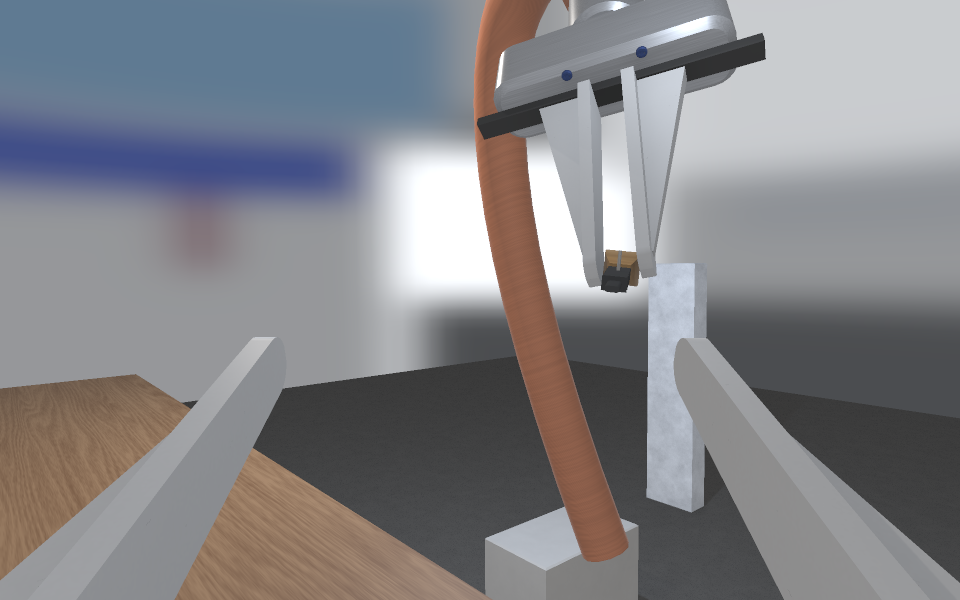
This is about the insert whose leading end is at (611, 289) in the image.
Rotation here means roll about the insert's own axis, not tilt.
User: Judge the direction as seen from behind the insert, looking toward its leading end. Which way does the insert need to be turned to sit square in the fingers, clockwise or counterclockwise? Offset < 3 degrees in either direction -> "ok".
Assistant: Clockwise
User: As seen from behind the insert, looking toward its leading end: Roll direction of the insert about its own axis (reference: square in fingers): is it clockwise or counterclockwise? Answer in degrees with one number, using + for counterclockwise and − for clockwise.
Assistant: 17
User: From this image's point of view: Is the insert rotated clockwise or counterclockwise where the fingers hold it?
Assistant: Clockwise
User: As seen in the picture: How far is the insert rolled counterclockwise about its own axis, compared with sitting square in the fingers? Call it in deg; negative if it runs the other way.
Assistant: -17
